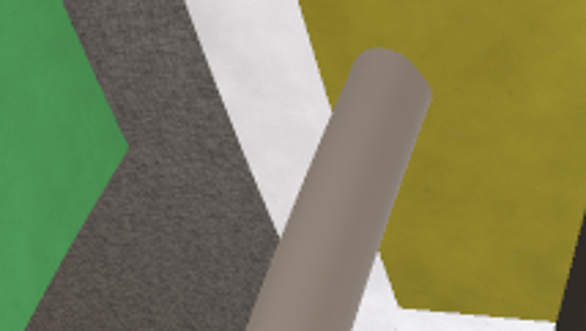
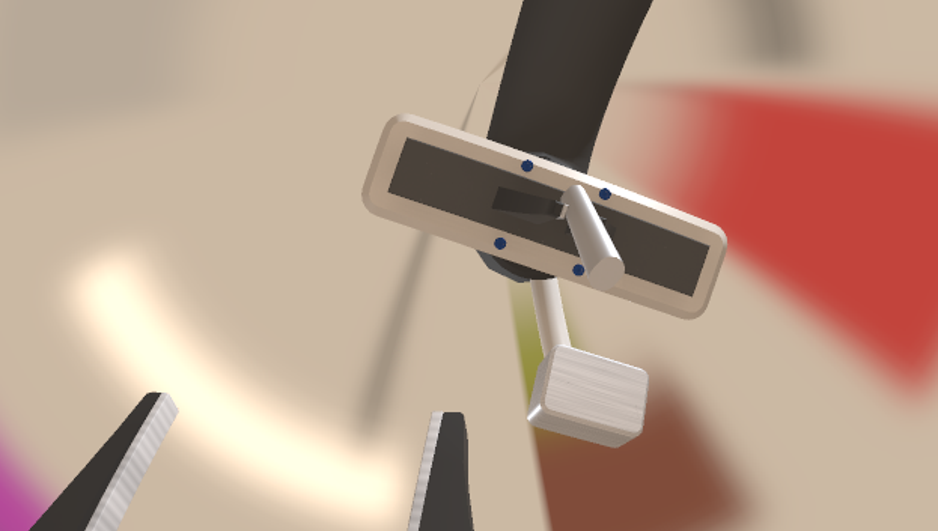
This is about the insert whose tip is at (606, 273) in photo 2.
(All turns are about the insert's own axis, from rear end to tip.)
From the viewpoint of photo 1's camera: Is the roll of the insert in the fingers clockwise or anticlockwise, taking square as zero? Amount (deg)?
20.1° anticlockwise
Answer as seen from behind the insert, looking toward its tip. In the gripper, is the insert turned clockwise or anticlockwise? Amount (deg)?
20.1° anticlockwise
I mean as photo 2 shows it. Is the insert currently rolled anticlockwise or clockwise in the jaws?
clockwise
